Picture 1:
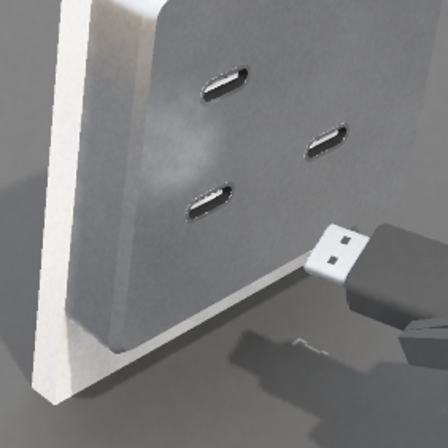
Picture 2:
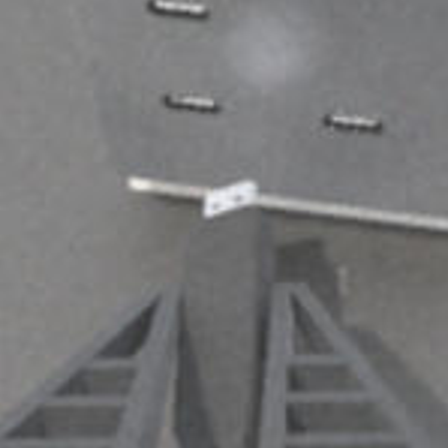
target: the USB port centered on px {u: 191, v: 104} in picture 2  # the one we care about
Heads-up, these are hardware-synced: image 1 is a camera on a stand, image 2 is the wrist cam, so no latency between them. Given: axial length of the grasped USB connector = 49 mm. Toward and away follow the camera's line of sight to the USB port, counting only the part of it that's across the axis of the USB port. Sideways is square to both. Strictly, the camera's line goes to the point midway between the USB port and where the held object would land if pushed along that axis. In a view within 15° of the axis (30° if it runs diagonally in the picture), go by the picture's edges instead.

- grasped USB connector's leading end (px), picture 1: (318, 247)
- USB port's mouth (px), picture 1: (210, 202)
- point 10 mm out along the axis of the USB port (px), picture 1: (266, 237)
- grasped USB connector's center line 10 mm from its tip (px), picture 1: (385, 272)
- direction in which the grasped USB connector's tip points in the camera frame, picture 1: [-0.74, -0.26, 0.62]
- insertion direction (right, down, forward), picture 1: [-0.60, -0.39, 0.70]
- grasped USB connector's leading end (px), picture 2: (231, 192)
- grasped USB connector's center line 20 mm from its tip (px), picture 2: (227, 294)
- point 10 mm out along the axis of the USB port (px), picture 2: (175, 153)
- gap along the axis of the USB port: 12 mm
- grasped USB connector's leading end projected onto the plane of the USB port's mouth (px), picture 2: (248, 130)
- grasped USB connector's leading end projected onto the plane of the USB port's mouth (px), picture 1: (248, 205)

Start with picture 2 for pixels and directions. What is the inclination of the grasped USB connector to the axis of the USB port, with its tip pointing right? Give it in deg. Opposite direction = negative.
-9

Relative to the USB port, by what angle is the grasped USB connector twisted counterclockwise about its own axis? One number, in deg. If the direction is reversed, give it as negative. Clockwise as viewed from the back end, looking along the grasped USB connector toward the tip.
23

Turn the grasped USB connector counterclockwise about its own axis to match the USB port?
no

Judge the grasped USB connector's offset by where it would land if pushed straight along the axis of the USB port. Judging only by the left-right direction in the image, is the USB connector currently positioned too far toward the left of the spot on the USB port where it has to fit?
No

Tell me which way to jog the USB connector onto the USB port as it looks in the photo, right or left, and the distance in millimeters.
Left, 9 millimeters

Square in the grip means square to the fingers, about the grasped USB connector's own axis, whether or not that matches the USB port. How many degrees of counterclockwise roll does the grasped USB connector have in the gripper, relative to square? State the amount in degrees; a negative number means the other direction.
23

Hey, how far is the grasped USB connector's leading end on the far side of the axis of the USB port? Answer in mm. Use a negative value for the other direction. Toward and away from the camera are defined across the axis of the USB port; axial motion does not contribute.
2

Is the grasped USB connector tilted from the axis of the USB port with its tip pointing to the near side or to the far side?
far side

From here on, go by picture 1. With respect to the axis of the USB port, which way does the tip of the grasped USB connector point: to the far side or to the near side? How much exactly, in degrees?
5 degrees to the near side

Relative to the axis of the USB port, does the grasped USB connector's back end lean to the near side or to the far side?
far side
